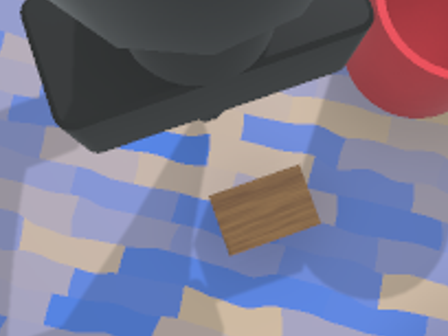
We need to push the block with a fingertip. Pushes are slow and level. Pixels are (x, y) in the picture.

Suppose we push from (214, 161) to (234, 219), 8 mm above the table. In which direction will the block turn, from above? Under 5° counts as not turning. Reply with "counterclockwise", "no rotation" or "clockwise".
counterclockwise
